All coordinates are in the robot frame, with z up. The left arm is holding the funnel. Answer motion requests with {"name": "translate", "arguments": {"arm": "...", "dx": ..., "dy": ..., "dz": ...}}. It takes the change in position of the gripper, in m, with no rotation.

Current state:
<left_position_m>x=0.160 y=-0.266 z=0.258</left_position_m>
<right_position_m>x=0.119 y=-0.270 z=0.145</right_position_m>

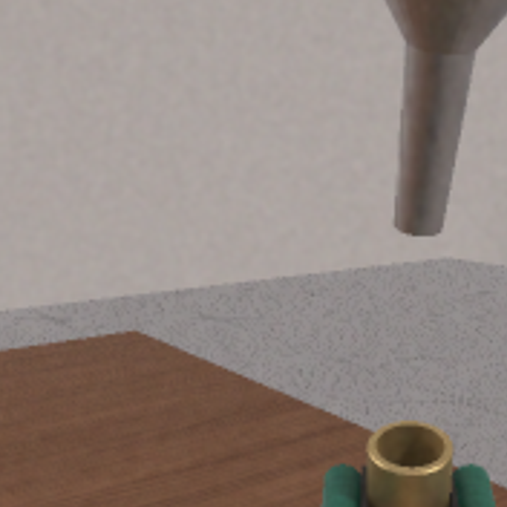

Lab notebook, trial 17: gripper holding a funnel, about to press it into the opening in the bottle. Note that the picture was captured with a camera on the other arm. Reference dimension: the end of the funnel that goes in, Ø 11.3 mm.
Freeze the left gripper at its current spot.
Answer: {"name": "translate", "arguments": {"arm": "left", "dx": 0.000, "dy": 0.000, "dz": 0.000}}
